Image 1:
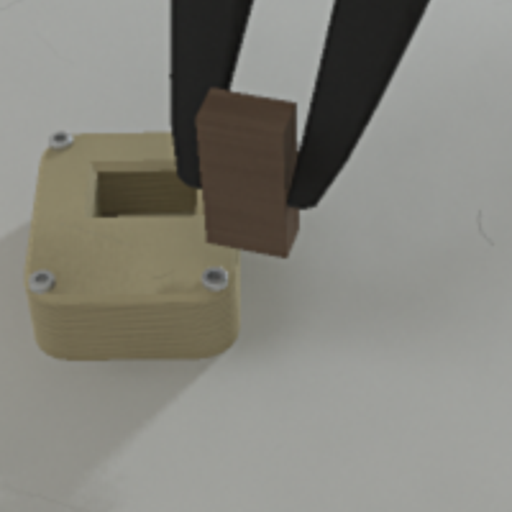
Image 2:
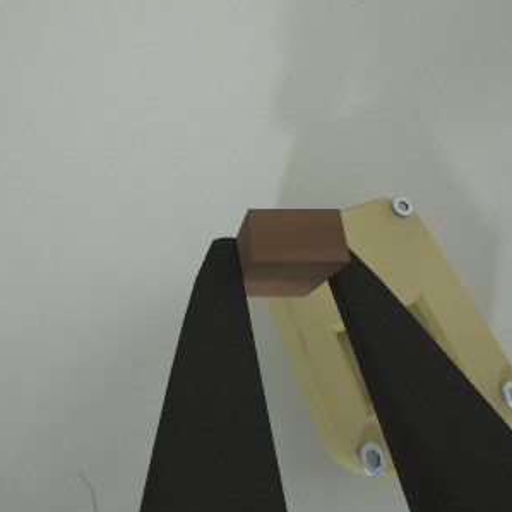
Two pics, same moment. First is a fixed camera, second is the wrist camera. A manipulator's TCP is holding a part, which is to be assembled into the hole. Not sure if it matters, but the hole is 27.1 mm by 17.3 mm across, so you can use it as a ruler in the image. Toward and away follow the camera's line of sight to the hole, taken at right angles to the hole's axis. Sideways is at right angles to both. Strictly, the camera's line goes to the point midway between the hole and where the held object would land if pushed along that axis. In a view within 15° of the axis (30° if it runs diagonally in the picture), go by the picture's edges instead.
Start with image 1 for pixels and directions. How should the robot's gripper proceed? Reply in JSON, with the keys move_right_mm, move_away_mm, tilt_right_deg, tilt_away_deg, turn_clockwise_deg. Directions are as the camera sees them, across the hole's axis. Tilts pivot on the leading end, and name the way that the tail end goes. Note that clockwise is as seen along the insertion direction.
{"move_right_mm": -26.6, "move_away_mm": 29.2, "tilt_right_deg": 1, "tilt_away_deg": 0, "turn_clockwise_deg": -17}
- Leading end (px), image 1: (253, 235)
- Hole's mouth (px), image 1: (145, 188)
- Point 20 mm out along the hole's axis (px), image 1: (139, 131)
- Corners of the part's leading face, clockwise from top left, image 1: (220, 212), (300, 228), (287, 259), (206, 242)
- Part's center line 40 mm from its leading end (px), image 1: (246, 113)
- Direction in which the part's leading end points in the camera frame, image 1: [0.05, 0.71, 0.70]
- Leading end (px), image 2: (266, 275)
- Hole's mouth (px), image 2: (395, 350)
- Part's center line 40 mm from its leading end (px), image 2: (296, 235)
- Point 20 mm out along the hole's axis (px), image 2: (425, 342)
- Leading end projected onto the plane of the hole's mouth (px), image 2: (261, 282)
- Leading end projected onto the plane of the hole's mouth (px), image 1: (254, 260)
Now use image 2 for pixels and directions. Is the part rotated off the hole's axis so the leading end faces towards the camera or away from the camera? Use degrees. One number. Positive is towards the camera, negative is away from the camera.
1
